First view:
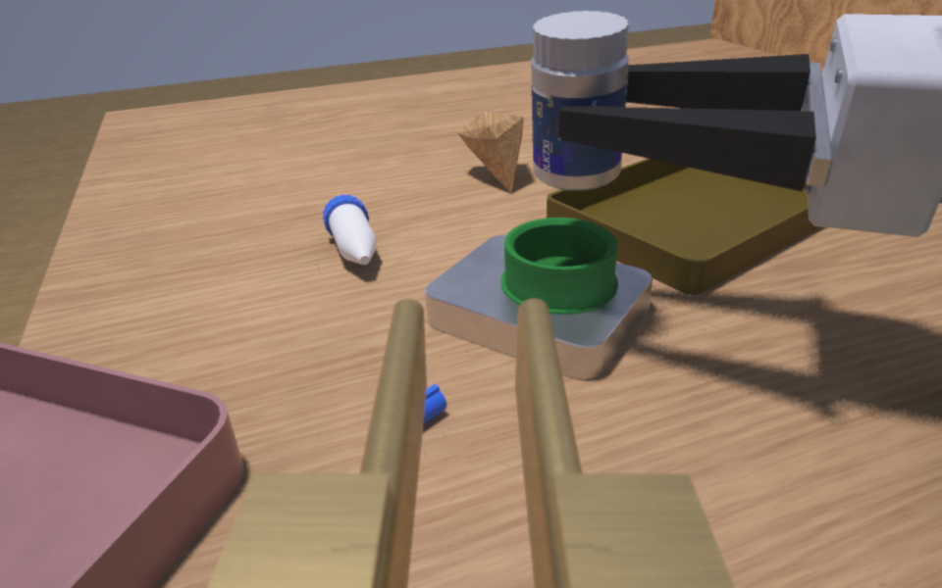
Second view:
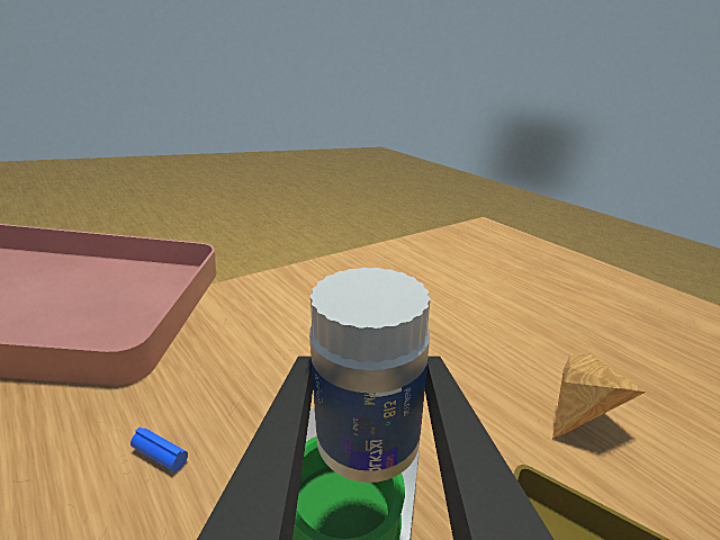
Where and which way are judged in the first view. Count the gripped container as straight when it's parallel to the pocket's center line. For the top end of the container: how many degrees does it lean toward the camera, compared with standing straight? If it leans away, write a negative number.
+6°
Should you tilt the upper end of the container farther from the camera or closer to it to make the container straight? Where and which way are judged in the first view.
farther
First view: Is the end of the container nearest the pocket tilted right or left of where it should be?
right
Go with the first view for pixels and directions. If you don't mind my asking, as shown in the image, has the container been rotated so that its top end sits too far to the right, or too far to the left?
Its top end sits 2° too far to the left.
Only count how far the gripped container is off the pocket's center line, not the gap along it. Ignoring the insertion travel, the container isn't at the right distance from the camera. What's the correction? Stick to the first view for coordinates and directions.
Bring it closer to the camera.
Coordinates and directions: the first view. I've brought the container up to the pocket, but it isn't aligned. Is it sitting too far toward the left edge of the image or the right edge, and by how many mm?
The right edge, 6 mm
